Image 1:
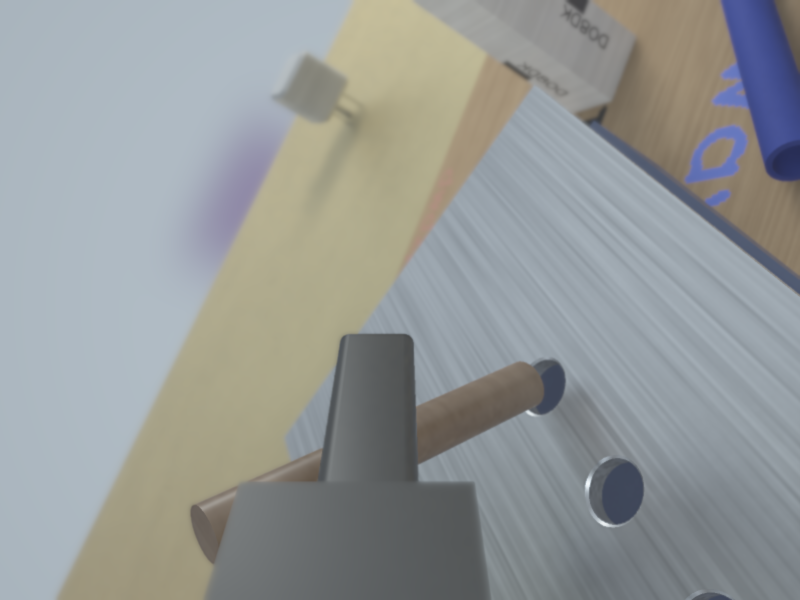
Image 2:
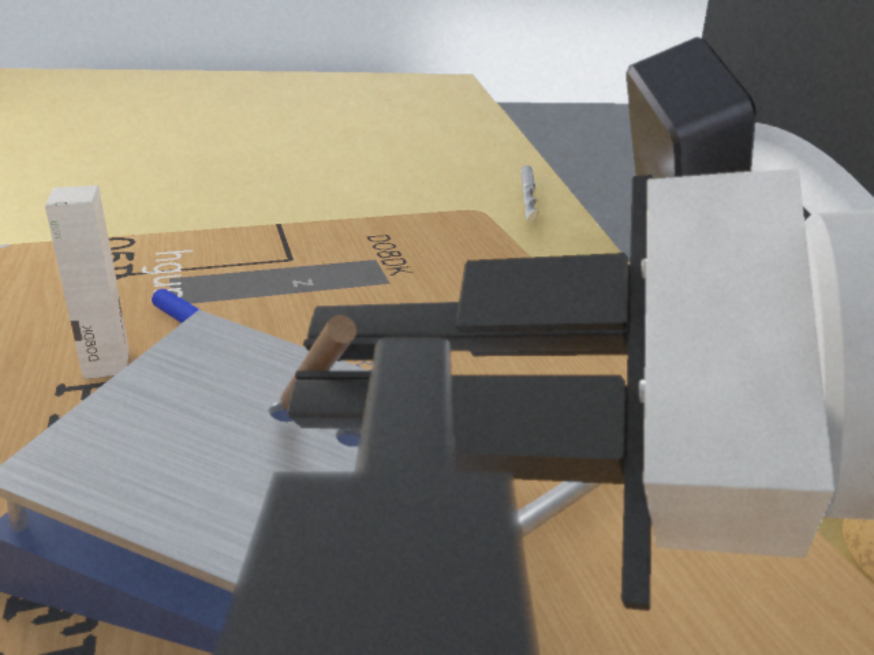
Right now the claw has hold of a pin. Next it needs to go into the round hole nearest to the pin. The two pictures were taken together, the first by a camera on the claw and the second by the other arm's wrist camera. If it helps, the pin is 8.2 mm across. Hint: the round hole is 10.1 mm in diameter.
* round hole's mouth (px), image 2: (285, 411)

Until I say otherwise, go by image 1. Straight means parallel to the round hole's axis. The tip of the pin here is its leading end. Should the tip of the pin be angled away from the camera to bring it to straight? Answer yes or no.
no

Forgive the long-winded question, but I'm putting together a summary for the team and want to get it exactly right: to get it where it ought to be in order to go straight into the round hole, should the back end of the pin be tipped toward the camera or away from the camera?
Away
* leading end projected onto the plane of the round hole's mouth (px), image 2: (290, 412)

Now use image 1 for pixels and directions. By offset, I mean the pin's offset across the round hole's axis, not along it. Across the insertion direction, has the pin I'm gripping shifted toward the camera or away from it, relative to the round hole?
It has shifted toward the camera.

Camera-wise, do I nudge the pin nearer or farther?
farther
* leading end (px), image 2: (292, 399)
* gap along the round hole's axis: 5.6 mm
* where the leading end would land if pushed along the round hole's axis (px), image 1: (547, 392)
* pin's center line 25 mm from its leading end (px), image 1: (414, 436)
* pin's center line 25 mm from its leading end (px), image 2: (310, 373)

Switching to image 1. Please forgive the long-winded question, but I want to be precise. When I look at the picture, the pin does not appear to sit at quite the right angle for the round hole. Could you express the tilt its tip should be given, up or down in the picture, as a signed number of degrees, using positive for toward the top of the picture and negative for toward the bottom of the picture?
-32°

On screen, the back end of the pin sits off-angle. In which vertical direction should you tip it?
Up
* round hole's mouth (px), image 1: (541, 386)
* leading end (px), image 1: (525, 384)
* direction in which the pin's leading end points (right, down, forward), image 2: [-0.38, 0.40, 0.83]
